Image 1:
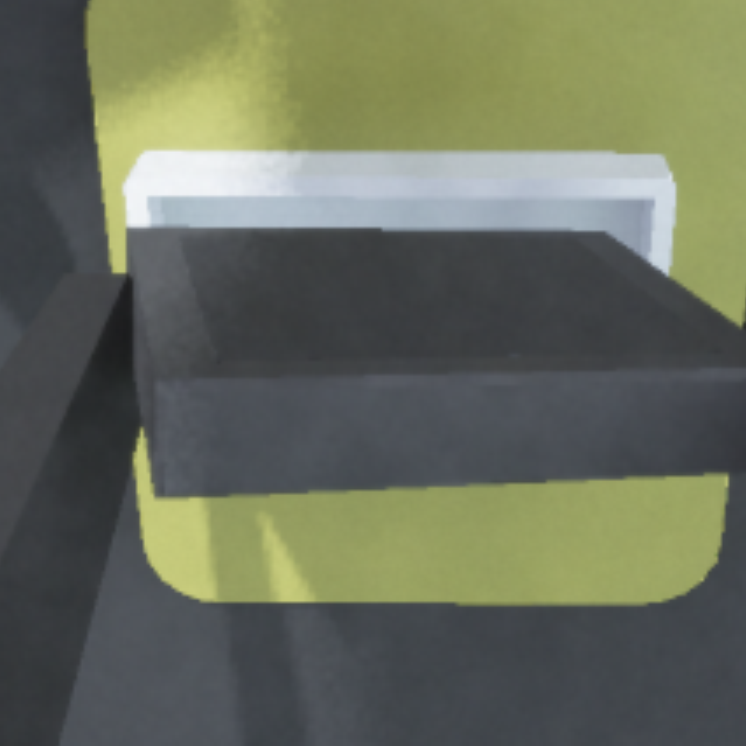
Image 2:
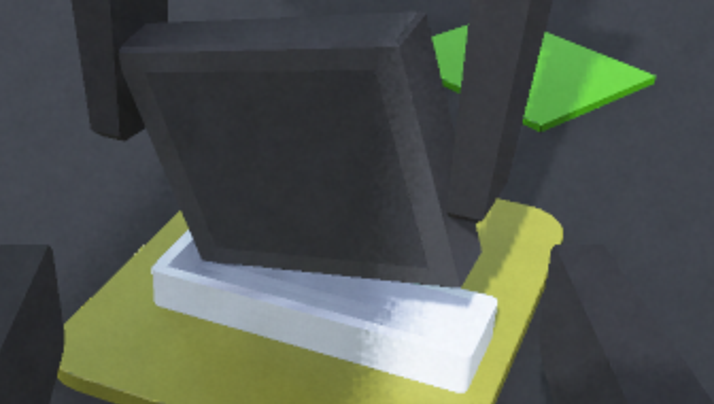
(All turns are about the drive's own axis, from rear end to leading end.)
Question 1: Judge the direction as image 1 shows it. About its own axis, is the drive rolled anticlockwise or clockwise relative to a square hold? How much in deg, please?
Clockwise, 5°
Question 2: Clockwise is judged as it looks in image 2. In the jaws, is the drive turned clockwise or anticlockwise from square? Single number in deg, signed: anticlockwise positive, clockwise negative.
-5
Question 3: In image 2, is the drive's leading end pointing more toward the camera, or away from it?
Away
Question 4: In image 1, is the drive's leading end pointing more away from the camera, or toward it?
Away
